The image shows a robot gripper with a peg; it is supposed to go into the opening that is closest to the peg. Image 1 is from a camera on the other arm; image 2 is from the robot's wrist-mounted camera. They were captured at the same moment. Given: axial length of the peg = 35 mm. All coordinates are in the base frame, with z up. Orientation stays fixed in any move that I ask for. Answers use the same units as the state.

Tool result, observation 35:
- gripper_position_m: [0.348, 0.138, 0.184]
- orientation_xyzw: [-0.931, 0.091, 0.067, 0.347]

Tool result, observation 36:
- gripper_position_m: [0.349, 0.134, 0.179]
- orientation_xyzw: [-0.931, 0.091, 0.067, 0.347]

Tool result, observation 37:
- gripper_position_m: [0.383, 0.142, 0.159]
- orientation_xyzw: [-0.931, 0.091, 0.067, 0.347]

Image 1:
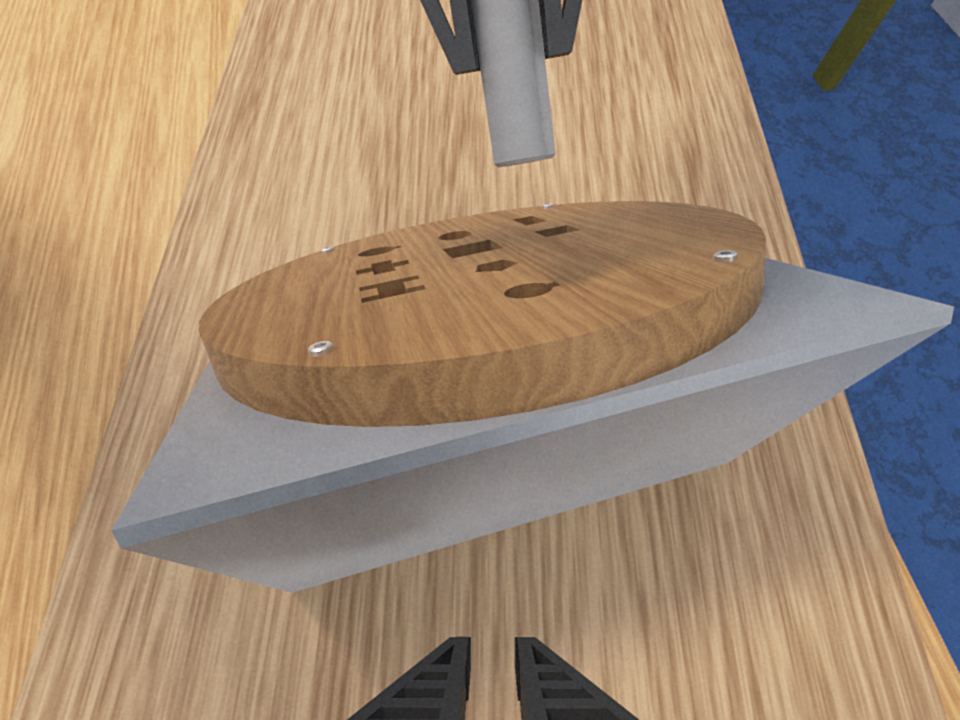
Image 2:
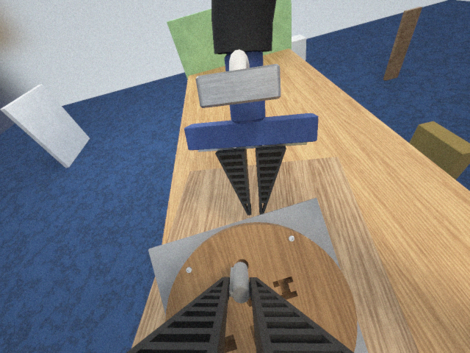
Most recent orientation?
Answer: [-0.931, 0.091, 0.067, 0.347]
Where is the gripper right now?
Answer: [0.383, 0.142, 0.159]
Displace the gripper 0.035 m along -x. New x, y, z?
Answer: [0.348, 0.142, 0.159]
